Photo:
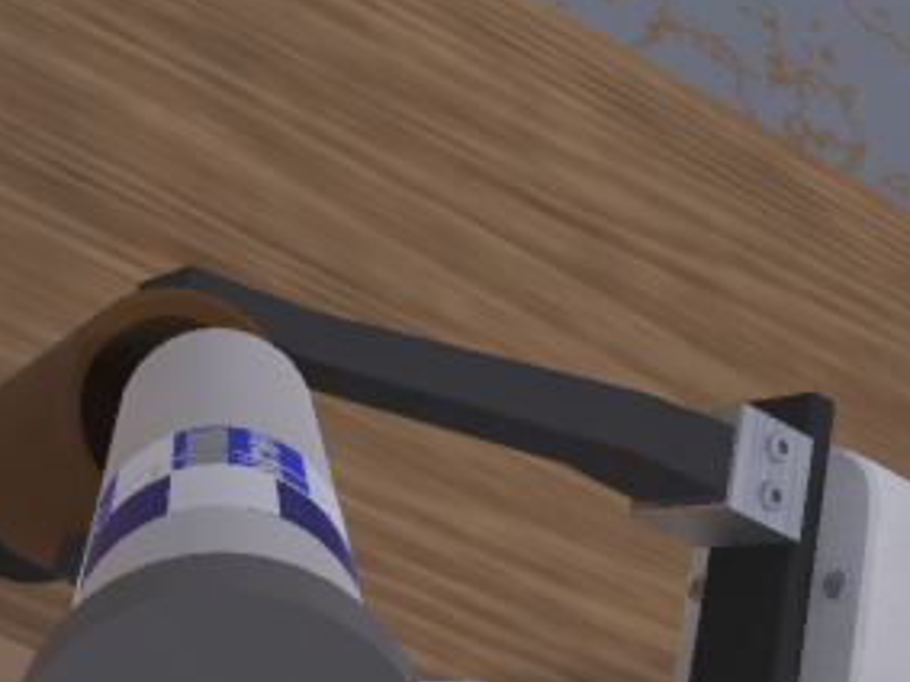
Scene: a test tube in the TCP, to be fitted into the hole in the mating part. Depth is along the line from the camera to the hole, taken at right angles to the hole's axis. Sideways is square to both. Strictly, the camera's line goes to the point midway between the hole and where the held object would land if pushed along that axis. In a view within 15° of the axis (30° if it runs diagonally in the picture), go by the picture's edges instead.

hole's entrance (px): (180,409)

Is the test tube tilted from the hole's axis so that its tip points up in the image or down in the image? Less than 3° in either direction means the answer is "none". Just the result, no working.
up

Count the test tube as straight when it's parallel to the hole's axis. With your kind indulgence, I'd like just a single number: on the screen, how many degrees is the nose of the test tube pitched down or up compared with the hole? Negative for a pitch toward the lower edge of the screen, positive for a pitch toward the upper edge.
+11.8°
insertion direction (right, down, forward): [-0.38, 0.26, 0.89]
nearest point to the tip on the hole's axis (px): (214,392)
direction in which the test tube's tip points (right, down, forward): [-0.02, -0.13, 0.99]
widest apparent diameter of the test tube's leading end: 175 px
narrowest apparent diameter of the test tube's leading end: 170 px
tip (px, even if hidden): (216,422)

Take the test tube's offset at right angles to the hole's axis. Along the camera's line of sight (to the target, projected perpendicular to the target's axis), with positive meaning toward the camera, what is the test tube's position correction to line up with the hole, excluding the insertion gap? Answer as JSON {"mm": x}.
{"mm": -1.3}

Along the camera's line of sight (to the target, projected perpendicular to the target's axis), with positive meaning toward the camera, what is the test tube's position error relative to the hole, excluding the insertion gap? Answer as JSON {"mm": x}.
{"mm": 1.3}
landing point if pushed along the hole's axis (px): (182,437)

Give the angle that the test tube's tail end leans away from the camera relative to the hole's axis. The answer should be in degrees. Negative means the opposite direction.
-29.7

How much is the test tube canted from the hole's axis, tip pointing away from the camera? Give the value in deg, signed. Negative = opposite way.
+29.7
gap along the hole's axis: 10.9 mm
